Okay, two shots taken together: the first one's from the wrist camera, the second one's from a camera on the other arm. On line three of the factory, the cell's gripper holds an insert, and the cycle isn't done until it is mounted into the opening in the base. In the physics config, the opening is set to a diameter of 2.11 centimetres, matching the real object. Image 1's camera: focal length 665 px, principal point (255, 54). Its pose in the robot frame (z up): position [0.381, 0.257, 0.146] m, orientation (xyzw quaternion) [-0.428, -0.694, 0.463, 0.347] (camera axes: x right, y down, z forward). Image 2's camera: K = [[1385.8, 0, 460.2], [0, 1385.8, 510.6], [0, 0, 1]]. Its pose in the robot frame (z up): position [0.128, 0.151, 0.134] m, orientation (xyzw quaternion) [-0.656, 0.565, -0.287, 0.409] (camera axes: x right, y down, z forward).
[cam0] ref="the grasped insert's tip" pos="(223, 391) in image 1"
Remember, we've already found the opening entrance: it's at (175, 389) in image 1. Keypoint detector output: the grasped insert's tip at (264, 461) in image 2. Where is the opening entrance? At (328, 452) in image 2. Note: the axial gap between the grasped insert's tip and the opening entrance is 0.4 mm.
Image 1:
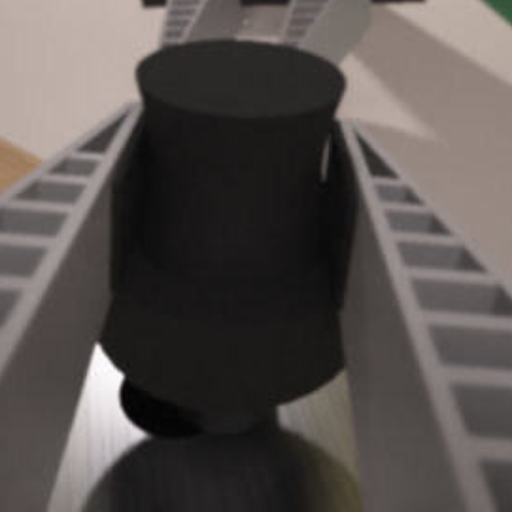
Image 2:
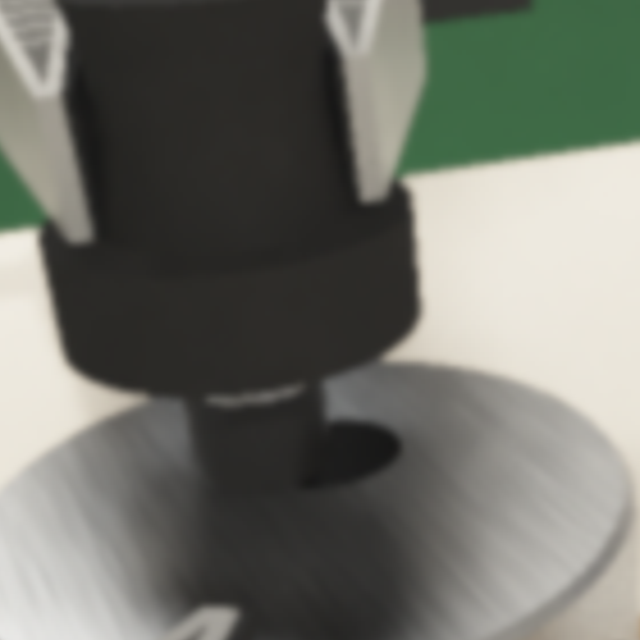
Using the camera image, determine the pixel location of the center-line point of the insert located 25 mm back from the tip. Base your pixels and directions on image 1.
(229, 281)

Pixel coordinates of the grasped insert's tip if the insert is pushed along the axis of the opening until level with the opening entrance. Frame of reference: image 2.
(264, 463)

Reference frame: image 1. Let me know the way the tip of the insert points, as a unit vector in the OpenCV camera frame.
[-0.06, 0.94, 0.33]

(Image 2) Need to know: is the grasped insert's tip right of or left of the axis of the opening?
left

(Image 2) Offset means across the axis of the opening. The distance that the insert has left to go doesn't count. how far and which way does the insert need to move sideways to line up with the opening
9.2 mm right

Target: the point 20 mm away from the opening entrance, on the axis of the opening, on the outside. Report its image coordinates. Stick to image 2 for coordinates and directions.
(309, 321)

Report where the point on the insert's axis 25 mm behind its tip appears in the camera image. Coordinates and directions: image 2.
(239, 294)

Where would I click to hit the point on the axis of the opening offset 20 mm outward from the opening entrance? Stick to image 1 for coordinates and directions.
(180, 303)

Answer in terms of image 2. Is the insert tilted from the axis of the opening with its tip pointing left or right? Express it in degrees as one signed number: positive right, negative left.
-2

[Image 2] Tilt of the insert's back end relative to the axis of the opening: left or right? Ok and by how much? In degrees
2° right

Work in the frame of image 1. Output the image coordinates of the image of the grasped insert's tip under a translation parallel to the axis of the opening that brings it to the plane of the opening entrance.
(223, 392)

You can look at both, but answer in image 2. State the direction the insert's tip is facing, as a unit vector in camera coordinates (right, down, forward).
[0.06, 0.87, 0.50]
